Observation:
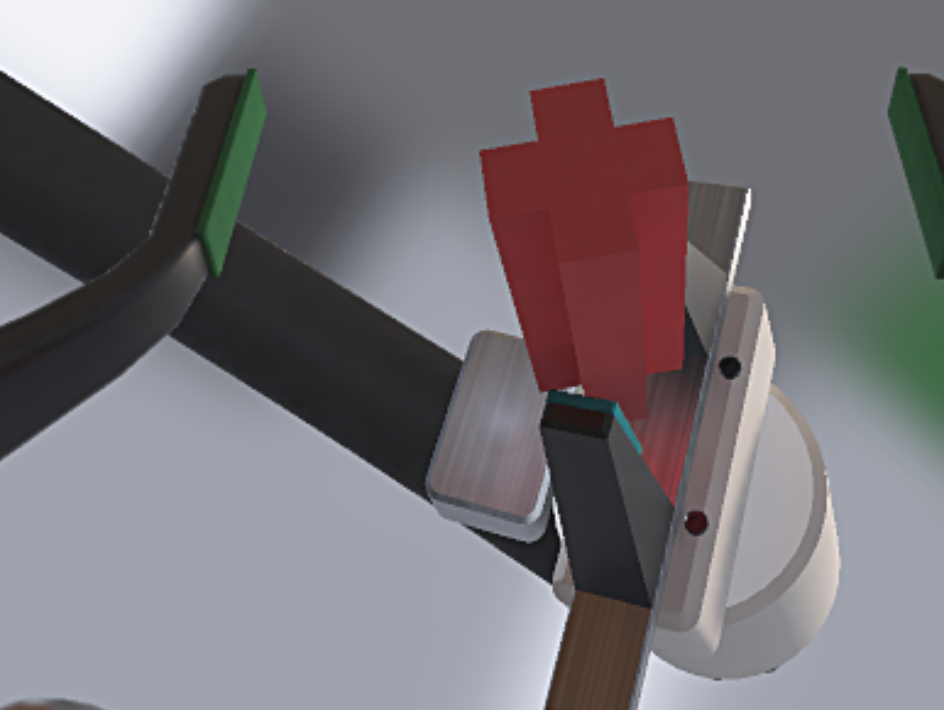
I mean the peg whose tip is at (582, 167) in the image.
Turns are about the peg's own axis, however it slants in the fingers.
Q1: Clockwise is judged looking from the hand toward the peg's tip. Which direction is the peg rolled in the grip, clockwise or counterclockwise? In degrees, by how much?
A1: 24° clockwise
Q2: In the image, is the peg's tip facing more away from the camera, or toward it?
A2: Toward
